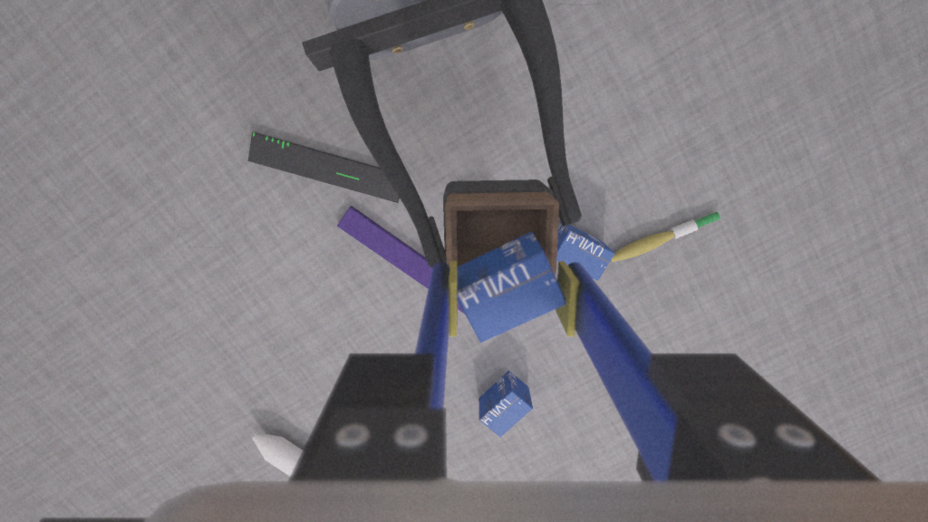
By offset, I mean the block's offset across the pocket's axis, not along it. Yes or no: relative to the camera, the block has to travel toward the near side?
Yes
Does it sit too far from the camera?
Yes.
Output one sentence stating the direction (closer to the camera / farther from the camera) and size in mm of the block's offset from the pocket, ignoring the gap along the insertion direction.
The block is 11.3 mm farther from the camera.
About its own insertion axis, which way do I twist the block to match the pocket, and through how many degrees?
Clockwise, through 25 degrees.
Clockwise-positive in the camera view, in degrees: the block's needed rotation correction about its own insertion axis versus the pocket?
25°
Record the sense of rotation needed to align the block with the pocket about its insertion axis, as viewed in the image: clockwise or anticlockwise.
clockwise
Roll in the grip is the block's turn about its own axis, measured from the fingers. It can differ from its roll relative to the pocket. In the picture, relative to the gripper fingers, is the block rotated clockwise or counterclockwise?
It's rotated counterclockwise.
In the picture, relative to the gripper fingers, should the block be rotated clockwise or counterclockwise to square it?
It should be rotated clockwise.
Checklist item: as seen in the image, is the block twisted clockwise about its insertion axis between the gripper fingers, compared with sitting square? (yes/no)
No
